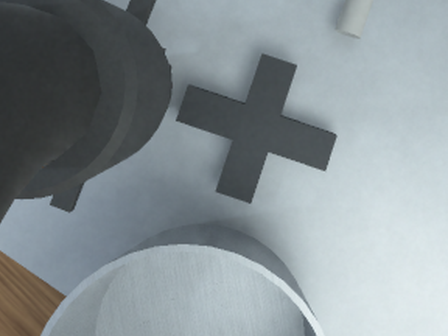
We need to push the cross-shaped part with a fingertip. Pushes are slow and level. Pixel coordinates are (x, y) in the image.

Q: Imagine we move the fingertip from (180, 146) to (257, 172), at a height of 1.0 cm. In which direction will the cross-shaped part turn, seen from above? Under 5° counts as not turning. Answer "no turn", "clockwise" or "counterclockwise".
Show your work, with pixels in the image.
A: In the image, it goes mostly right.
The center of mass is at (256, 127).
The push's line passes below the center of mass.
Pushing right, below the center of mass, turns it counterclockwise.
Answer: counterclockwise
